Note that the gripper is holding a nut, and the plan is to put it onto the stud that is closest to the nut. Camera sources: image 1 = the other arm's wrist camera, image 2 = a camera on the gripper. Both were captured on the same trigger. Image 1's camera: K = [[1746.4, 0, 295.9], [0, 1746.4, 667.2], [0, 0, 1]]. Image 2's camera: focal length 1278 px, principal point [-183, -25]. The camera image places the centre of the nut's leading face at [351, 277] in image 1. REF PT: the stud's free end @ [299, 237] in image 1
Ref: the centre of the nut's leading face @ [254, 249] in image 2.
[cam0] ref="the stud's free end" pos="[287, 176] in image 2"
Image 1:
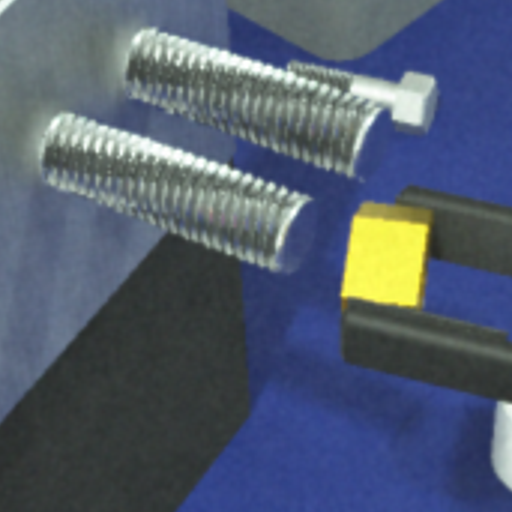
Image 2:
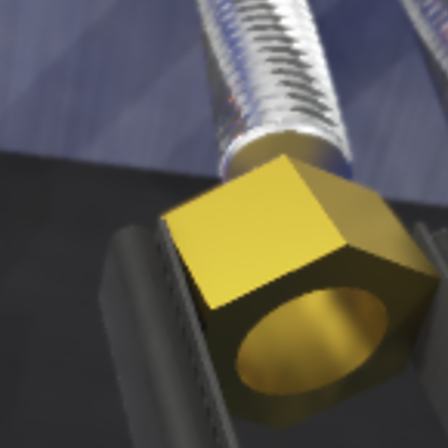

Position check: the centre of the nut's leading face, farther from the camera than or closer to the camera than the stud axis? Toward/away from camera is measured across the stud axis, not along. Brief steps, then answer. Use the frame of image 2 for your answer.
Image 2: leading end at [254, 249], stud at [287, 176]
Image 1: leading end at [351, 277], stud at [299, 237]
Let g be the gap along the axis, d the offset away from image 2's camera, and s the offset to the right in image 2
s ≈ -3.8 mm
In image 2 it looks 5.7 mm out along the axis: 0.66 g + 0.75 d + 0.02 s = 5.7
In image 1 it looks 8.8 mm out along the axis: 0.93 g + 0.34 d + 0.16 s = 8.8
Solving: g = 10.8 mm, d = -1.8 mm
So: Closer

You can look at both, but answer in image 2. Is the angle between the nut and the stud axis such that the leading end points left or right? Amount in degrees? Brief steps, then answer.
Leading end at [254, 249]
10 mm back along its center line: [310, 341]
If it were straight, that would be at [268, 338]
The difference has a component of 41.3 px right
At about 13.26 px/mm, that's 41.3 / 13.26 = 3.1 mm
Its rear end leans asin(3.1 / 10) = 18° that way, so its leading end points left
So: 18 degrees left

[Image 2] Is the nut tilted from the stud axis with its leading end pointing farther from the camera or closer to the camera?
Closer

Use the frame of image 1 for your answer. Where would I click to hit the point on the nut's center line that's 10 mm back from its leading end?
[420, 285]

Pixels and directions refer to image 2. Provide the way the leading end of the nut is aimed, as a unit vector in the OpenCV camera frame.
[-0.17, -0.56, 0.81]

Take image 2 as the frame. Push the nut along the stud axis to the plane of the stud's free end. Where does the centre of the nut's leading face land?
[241, 166]

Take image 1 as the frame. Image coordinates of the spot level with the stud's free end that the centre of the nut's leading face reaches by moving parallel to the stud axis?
[285, 252]
